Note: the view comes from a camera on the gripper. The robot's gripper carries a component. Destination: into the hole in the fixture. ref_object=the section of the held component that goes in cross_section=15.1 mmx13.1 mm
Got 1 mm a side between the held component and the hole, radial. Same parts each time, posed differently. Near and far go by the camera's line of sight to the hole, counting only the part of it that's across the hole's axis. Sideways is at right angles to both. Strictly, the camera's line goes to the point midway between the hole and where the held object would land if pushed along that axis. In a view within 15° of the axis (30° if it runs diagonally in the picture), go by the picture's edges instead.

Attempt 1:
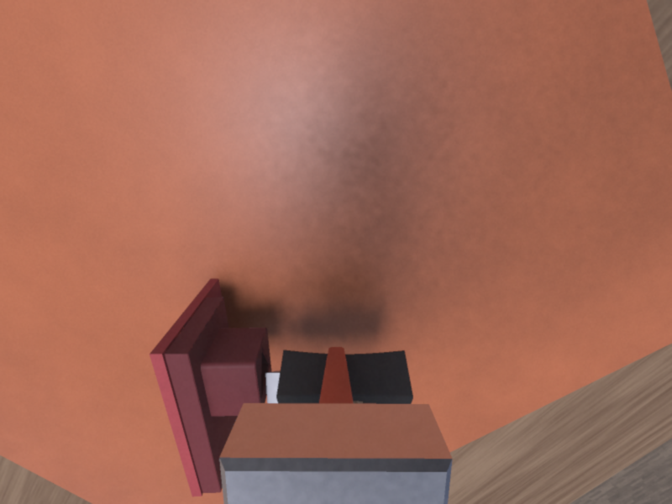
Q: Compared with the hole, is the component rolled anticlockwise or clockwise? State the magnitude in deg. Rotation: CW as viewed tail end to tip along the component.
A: Anticlockwise, 19 deg

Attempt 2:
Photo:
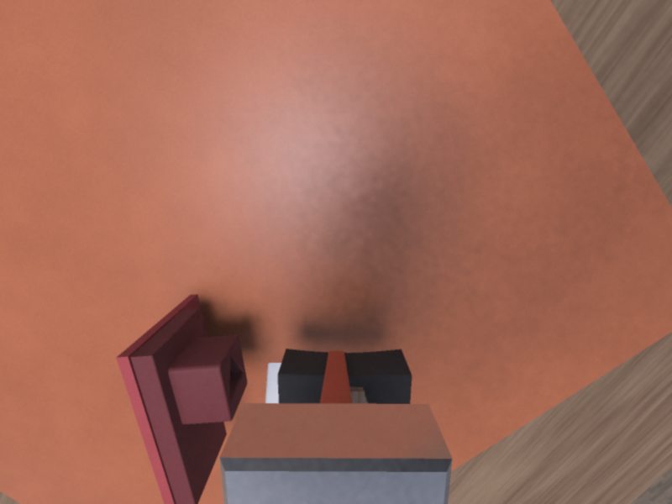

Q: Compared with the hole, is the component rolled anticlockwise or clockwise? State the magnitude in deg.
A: Clockwise, 4 deg

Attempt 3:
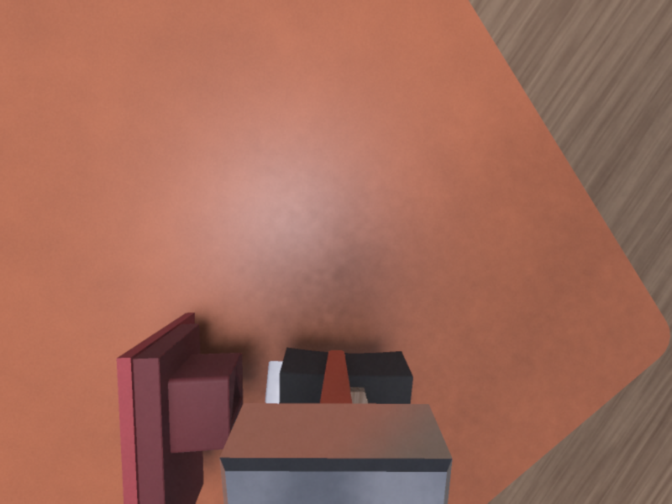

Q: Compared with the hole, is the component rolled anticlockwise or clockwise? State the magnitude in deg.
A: Anticlockwise, 8 deg

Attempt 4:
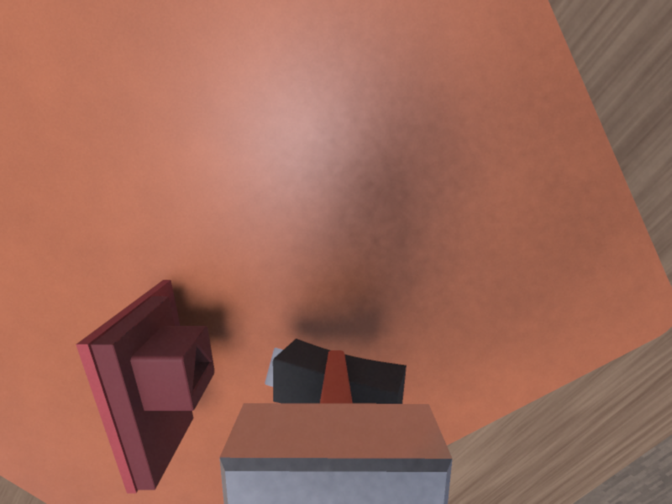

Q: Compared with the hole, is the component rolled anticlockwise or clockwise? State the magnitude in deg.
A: Clockwise, 7 deg
